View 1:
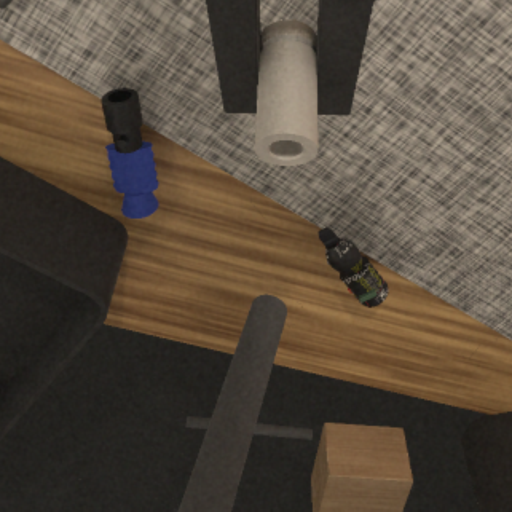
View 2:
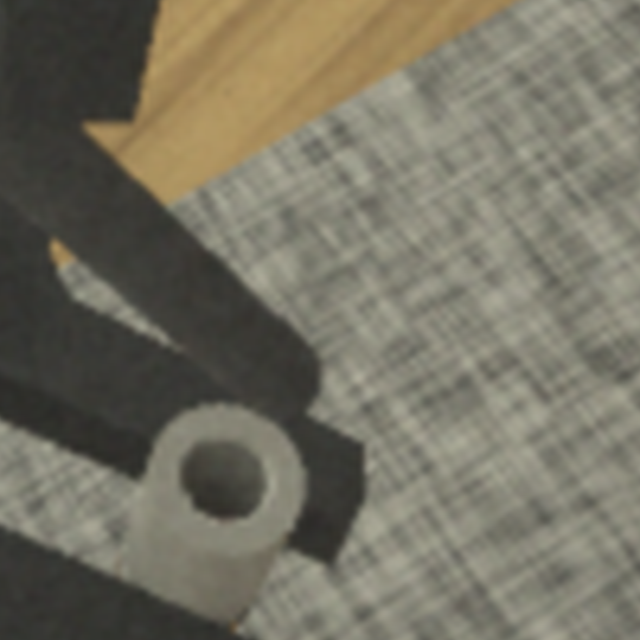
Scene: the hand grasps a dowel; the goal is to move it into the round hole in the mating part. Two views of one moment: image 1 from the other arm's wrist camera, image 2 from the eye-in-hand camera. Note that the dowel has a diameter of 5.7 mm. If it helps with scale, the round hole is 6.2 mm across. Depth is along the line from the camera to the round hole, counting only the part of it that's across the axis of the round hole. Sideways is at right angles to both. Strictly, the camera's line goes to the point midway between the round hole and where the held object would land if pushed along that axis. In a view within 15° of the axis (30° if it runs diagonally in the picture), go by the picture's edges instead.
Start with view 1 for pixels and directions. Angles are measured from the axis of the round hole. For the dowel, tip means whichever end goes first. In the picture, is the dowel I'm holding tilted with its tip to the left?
No
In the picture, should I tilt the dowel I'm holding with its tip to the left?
Yes
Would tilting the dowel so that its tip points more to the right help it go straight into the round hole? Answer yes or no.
no
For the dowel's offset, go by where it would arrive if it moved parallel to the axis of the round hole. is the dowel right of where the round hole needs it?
no
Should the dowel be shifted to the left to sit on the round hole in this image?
No
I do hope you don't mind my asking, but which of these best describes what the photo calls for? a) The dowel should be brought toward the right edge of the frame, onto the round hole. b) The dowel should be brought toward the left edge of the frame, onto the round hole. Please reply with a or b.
a
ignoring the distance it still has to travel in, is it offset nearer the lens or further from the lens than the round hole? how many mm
further from the lens, 1.0 mm
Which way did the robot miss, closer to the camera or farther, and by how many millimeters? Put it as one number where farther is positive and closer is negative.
+1.0 mm
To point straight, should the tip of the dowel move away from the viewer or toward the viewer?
toward
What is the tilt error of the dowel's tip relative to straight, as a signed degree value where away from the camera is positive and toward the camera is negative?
+27.7°
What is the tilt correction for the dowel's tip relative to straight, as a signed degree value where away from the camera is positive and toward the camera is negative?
-27.7°
